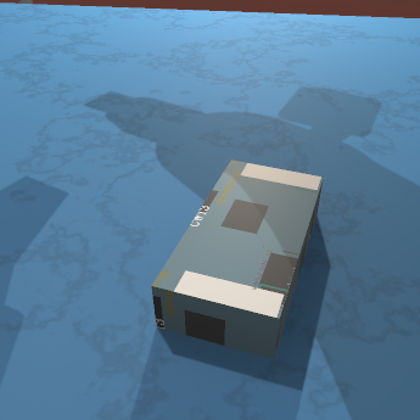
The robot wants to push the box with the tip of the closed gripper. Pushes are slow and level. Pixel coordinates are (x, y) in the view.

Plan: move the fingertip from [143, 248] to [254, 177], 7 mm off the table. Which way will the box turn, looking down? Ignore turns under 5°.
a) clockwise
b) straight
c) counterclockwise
a
